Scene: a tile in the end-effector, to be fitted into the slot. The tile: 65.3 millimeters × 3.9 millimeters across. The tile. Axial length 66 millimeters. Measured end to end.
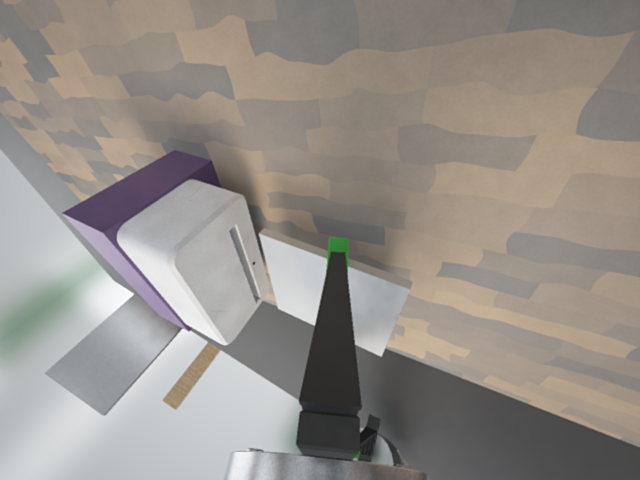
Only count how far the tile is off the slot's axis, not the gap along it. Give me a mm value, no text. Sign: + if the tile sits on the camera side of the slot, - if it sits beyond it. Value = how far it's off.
6

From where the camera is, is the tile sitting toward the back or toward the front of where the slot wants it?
front

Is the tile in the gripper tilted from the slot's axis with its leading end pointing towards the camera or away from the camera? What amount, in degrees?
0 degrees
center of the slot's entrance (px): (247, 270)
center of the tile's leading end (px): (272, 274)
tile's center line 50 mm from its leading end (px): (361, 312)
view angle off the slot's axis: 60 degrees
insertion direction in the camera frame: [-0.90, -0.31, 0.32]

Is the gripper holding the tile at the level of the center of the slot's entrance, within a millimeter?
no
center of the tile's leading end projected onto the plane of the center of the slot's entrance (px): (245, 263)
